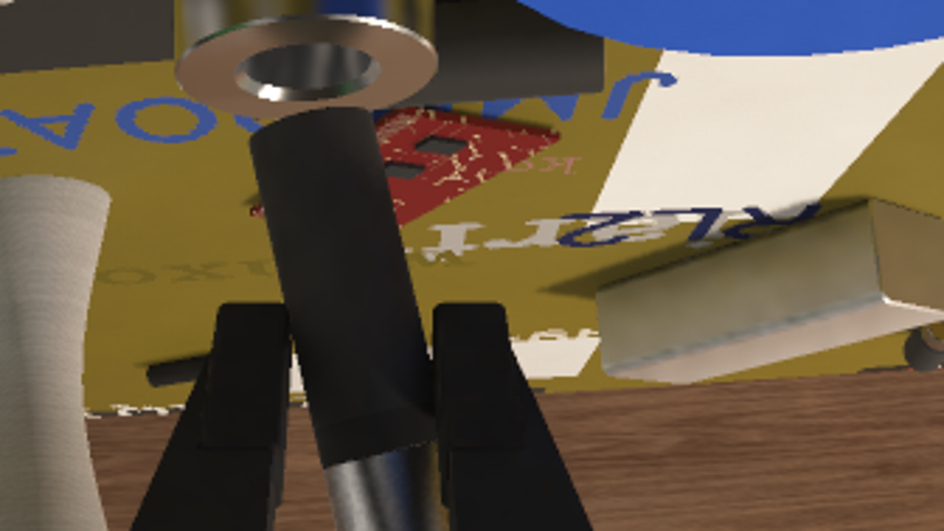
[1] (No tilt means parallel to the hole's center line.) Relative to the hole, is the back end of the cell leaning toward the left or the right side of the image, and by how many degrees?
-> Toward the right side, 10 degrees
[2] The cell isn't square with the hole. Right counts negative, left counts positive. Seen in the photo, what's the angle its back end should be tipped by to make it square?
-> 10°
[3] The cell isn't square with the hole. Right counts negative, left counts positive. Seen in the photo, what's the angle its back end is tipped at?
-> -10°
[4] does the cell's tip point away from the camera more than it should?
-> no
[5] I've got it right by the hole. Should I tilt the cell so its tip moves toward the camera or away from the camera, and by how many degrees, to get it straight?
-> Tip away from the camera, 6°
